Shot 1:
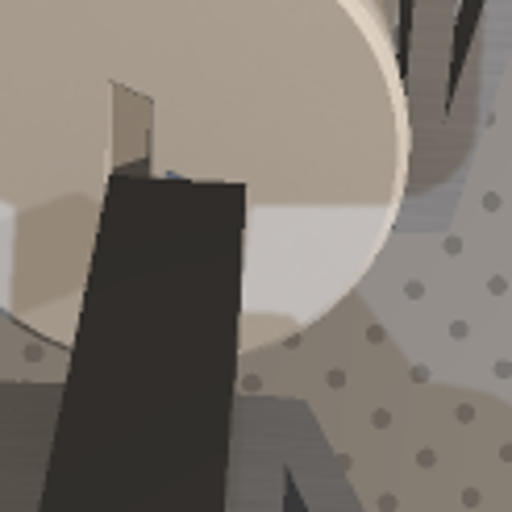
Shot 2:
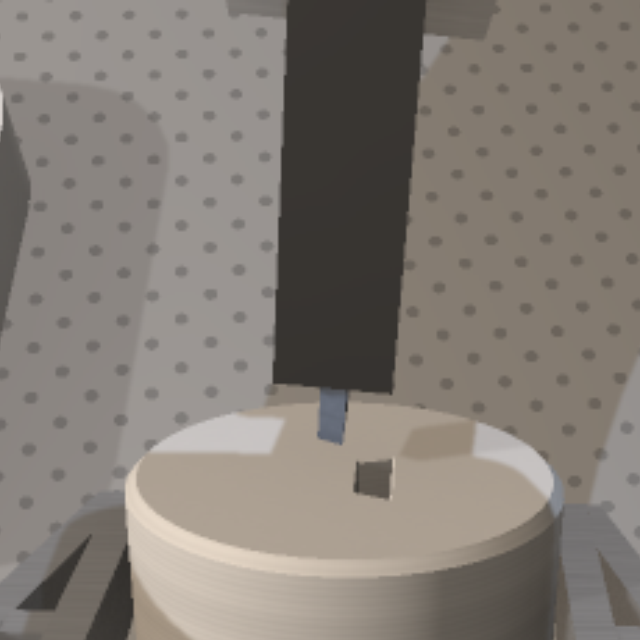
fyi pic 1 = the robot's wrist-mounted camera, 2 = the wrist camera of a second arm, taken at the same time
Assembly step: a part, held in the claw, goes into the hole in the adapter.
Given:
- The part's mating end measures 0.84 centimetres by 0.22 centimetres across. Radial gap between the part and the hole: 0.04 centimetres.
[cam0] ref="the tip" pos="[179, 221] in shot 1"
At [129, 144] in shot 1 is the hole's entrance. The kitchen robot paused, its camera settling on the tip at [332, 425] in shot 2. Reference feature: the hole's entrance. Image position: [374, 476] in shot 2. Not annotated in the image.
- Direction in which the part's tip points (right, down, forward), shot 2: [-0.10, 0.83, 0.54]
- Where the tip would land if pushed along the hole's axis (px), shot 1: [179, 204]
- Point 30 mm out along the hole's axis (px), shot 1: [127, 342]

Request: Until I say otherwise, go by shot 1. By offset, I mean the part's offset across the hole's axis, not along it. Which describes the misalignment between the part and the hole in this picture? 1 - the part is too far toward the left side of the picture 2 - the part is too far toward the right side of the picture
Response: 2

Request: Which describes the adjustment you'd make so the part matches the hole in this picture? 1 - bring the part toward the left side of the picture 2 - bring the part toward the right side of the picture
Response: 1

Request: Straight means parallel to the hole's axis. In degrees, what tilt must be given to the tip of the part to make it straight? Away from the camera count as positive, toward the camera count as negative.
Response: -4°

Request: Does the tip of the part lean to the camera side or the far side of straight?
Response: It leans to the far side, by 4°.
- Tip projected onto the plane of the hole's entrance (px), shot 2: [332, 455]
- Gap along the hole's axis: 2.8 mm
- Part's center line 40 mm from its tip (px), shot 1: [145, 479]

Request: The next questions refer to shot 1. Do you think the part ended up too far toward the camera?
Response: No

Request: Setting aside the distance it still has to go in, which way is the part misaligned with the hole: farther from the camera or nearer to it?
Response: Farther
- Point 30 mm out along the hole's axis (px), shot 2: [378, 108]

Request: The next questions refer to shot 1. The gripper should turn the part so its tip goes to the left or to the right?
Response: So the tip goes to the left.
